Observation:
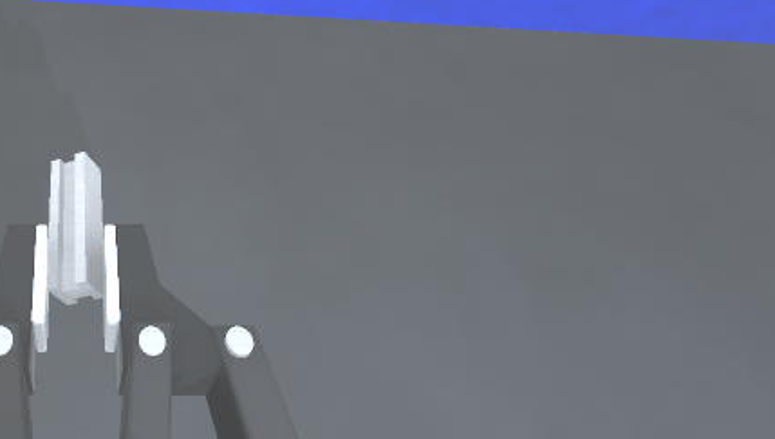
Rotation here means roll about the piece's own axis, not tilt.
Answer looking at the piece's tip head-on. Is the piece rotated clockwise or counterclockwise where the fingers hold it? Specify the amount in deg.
28° clockwise

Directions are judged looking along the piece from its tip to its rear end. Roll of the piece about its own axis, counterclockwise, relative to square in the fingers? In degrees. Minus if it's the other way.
-28
